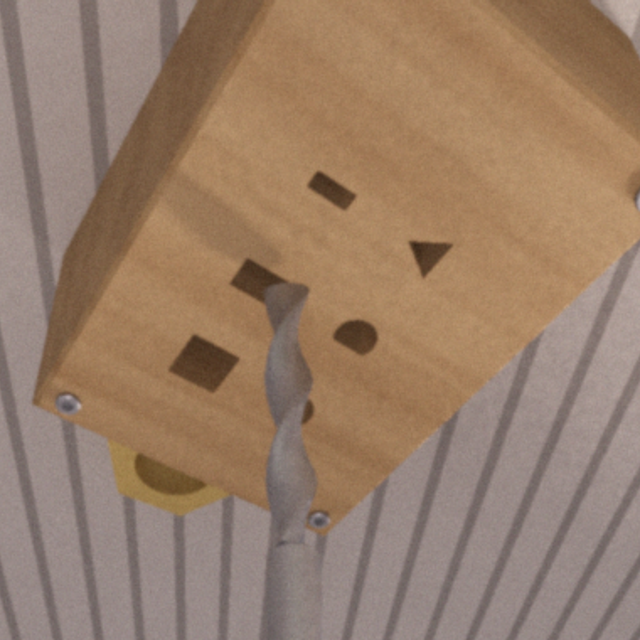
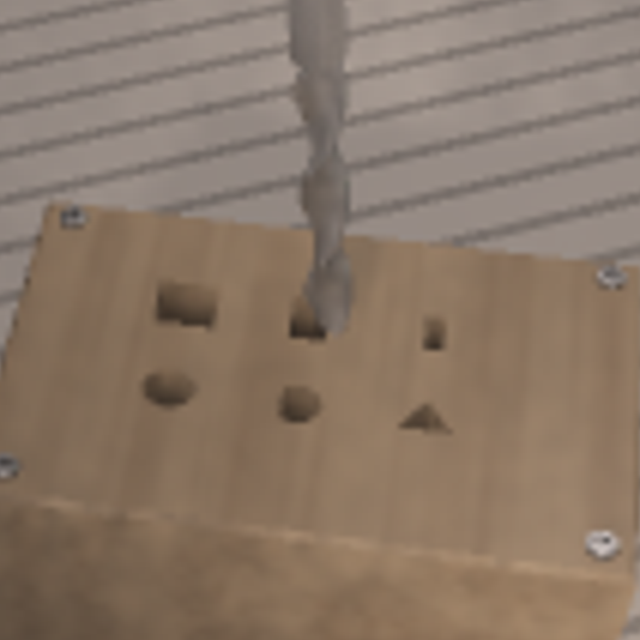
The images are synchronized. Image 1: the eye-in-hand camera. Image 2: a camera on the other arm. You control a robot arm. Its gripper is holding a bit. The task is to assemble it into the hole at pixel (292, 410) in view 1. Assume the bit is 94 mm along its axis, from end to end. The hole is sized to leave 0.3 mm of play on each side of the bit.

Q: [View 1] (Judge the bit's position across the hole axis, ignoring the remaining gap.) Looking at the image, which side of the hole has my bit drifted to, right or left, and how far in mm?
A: Left, 1 mm
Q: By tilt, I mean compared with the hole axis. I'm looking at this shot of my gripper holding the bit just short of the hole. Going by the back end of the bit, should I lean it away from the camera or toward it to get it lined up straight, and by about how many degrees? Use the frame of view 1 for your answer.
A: Toward the camera, 9°
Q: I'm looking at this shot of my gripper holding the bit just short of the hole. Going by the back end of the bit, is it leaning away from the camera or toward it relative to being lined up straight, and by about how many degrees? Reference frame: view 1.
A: Away from the camera, 9°
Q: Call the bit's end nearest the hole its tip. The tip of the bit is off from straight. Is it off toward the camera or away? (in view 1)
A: toward
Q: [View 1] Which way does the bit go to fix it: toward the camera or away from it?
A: Away from the camera, 29 mm.
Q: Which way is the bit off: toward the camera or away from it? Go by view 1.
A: Toward the camera, 29 mm.
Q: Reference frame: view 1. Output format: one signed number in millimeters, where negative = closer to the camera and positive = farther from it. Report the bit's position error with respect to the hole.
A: -29
